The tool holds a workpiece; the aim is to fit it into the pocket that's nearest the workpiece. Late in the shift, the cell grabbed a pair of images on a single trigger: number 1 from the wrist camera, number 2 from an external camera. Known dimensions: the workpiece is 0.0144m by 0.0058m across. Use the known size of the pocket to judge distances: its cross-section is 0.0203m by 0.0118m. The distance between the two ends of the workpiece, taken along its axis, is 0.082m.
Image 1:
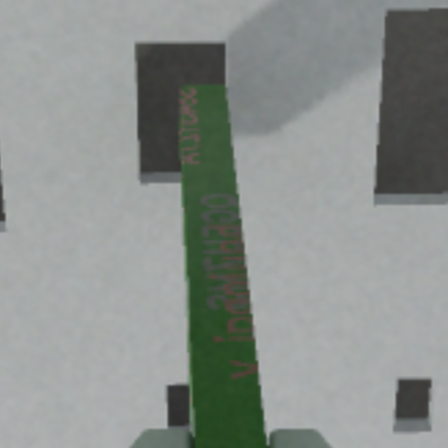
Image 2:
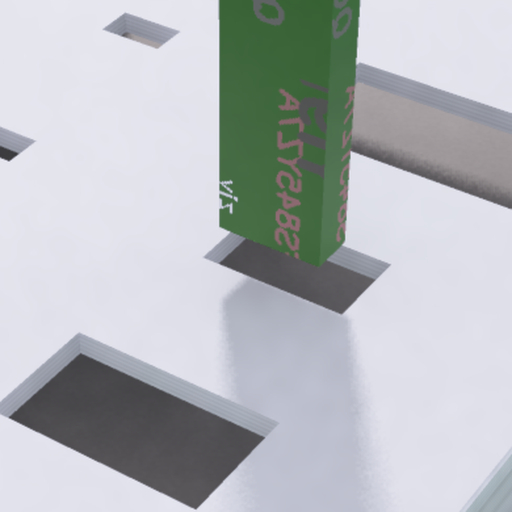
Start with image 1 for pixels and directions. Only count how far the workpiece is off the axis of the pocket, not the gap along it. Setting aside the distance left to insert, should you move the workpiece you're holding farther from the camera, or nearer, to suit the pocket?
Nearer
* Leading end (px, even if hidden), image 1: [202, 134]
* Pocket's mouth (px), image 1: [182, 114]
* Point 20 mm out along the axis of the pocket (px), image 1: [184, 184]
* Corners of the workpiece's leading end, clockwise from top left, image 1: [184, 88], [220, 87], [220, 179], [185, 179]
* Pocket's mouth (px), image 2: [296, 260]
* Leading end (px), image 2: [281, 238]
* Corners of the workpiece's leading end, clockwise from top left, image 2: [226, 230], [246, 211], [337, 247], [317, 266]
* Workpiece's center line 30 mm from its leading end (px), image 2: [288, 15]
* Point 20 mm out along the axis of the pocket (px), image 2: [302, 122]
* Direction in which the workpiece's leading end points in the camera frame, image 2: [0.03, 0.70, 0.72]
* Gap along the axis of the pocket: 4.7 mm
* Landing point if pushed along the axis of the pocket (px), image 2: [280, 269]
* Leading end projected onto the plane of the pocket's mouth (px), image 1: [201, 119]

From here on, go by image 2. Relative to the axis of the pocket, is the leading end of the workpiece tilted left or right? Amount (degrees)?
0°
